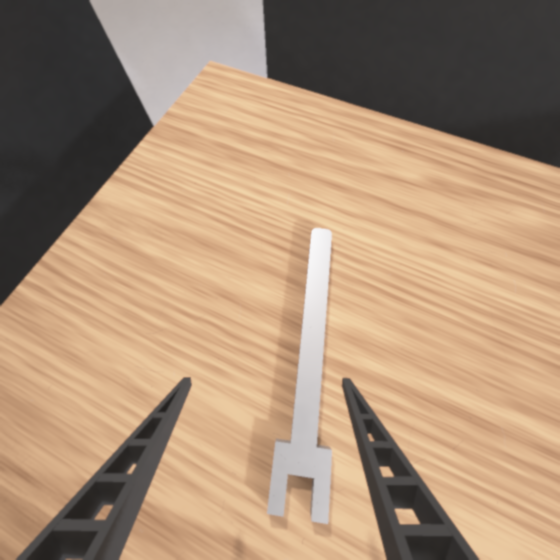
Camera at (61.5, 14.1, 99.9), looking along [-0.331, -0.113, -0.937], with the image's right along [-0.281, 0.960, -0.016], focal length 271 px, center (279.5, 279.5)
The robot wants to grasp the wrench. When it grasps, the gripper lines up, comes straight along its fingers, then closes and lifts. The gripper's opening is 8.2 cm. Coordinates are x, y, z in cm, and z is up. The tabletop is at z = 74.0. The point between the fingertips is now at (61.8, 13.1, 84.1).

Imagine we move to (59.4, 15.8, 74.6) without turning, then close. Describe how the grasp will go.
It's held firmly, and lifts cleanly.

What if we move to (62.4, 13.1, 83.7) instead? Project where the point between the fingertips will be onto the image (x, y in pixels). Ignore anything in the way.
(263, 392)

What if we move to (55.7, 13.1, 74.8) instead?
(292, 314)
